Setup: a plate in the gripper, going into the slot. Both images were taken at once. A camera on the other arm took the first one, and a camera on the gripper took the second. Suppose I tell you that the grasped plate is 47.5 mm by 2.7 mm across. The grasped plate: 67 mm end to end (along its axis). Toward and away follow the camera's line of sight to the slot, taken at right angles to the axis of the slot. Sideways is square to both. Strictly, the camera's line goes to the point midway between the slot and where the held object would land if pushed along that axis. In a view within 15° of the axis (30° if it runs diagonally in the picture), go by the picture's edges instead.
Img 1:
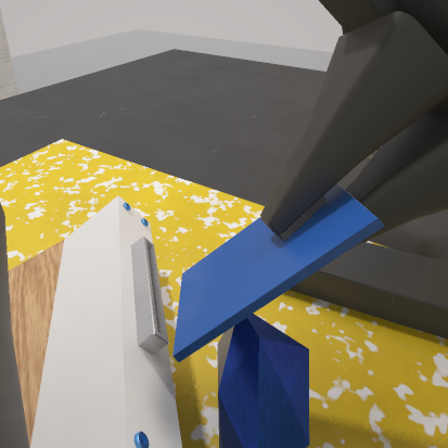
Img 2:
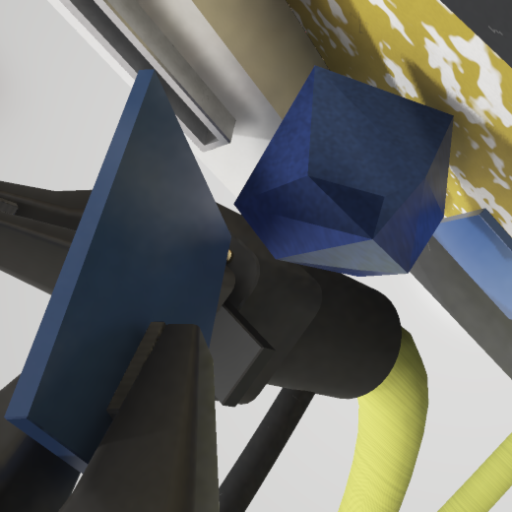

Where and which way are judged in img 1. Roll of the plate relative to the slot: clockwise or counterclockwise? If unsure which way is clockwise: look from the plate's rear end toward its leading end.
Clockwise

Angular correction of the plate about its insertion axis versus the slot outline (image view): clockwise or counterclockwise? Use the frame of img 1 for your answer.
counterclockwise

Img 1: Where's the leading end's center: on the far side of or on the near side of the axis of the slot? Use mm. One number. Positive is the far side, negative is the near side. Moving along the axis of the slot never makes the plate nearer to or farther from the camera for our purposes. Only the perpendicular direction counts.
-16

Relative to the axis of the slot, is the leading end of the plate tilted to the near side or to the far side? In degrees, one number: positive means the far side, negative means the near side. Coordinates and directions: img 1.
0.0

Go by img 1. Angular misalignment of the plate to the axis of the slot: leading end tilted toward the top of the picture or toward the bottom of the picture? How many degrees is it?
0.0°

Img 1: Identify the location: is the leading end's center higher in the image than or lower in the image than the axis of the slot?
Lower

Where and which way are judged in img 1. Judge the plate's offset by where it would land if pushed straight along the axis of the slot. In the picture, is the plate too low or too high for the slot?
It's too low in the picture.
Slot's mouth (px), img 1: (154,282)
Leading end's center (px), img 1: (180,310)
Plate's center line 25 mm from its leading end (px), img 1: (238,270)
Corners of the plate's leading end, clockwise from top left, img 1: (181,273), (186,278), (178,363), (172,356)
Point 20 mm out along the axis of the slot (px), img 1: (193,253)
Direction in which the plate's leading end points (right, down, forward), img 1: [-0.75, 0.62, 0.22]
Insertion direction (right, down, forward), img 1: [-0.75, 0.62, 0.22]
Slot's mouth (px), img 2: (131,55)
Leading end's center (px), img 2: (191,164)
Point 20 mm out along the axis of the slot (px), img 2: (103,124)
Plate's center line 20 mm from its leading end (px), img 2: (171,237)
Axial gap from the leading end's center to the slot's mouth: 9 mm
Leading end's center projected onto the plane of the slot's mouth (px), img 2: (200,133)
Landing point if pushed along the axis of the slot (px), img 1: (159,325)
